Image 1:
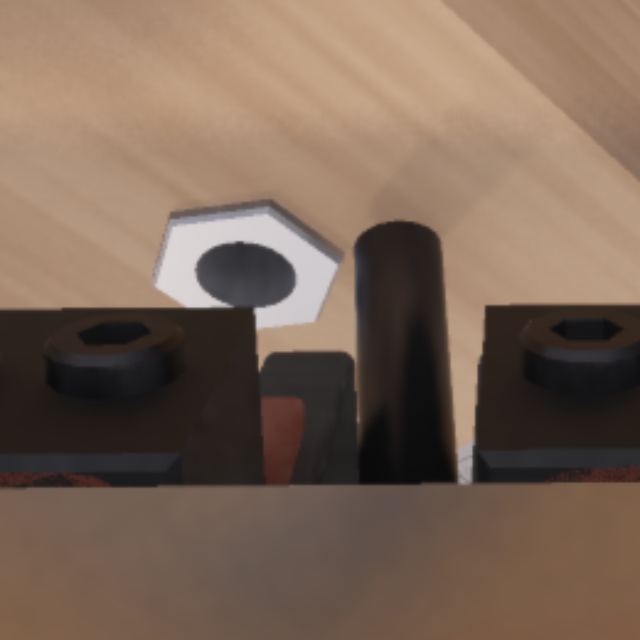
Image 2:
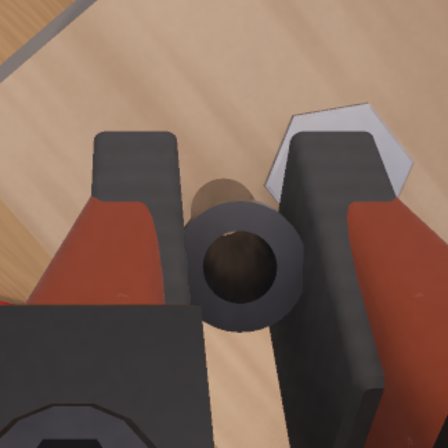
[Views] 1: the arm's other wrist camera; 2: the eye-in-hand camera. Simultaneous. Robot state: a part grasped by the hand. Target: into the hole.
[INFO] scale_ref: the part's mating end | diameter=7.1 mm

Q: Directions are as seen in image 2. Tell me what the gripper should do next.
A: Swing the part's back end 5° to the right and 5° toward the bottom of the picture, pivoting on its tip. Move the part 13 mm to the right and 4 mm toward the top of the picture. Then slide it straight in.
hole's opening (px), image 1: x=246, y=275
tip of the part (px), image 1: x=398, y=248
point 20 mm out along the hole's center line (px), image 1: x=211, y=482
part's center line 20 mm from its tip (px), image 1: x=408, y=470
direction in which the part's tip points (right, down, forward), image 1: [-0.10, -0.77, 0.63]
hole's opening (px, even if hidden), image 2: x=341, y=174
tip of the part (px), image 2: x=223, y=210
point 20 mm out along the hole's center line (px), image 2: x=404, y=218
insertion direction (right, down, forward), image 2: [0.00, -0.18, 0.98]
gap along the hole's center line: 1 mm
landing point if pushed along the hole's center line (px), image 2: x=222, y=209
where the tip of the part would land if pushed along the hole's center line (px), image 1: x=398, y=242

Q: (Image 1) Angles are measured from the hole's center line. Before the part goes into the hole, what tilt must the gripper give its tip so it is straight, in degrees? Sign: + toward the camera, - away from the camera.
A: -4°
